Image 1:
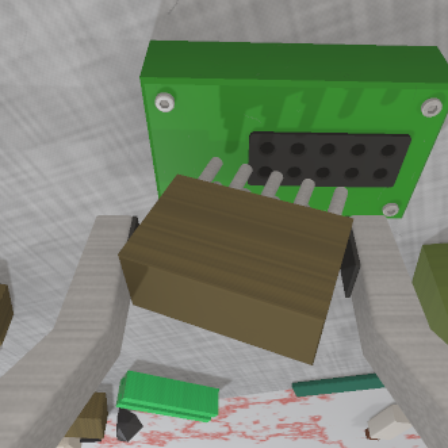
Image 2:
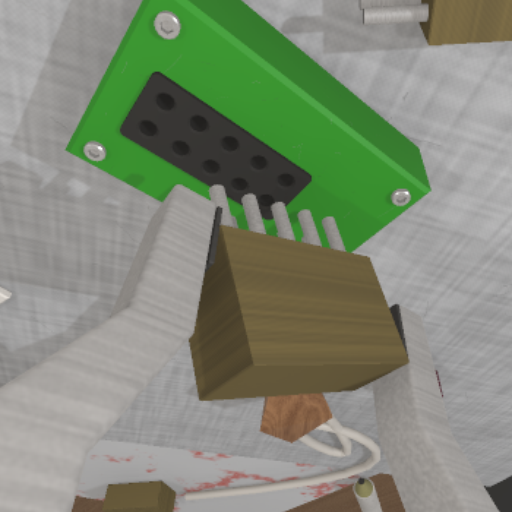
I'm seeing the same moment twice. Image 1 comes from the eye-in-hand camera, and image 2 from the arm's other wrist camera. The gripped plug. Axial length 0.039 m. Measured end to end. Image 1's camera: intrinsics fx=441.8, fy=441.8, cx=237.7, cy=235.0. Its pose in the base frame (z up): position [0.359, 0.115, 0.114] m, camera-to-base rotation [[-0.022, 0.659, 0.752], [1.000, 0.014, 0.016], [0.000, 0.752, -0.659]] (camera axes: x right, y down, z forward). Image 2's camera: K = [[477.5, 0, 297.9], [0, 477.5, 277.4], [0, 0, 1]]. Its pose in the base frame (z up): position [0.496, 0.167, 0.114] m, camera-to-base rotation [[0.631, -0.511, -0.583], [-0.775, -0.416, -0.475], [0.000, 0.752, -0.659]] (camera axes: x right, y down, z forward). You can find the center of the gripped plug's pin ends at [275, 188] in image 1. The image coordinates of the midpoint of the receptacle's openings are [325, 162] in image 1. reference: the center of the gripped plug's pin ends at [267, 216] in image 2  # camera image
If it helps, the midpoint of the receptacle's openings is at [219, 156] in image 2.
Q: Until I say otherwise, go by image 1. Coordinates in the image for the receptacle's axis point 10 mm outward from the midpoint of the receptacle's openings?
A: [330, 187]

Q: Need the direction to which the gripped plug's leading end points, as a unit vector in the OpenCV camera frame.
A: [0.35, -0.68, 0.64]

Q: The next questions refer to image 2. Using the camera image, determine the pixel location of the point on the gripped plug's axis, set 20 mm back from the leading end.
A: [289, 293]

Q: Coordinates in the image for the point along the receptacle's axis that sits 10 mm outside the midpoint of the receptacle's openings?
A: [214, 184]

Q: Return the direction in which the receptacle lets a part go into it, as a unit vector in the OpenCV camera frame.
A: [0.00, -0.75, 0.66]

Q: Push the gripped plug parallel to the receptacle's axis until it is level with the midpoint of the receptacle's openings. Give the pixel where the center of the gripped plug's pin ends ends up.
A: [269, 187]

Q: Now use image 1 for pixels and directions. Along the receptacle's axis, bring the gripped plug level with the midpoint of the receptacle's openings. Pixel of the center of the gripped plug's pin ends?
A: [273, 161]

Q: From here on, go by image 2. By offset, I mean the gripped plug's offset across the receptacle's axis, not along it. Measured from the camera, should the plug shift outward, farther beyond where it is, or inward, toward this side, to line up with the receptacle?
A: Inward

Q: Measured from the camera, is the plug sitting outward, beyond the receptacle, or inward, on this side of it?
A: Outward

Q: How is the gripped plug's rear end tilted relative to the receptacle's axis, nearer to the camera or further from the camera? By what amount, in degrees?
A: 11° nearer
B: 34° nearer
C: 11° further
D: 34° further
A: C

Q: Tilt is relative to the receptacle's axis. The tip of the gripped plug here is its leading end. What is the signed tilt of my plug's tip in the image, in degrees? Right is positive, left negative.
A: -17°

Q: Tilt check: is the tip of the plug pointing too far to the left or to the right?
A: left

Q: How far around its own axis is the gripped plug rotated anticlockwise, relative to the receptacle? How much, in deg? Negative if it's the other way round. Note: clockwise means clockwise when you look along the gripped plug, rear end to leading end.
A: 1

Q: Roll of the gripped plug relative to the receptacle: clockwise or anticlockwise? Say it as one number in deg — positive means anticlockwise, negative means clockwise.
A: 1
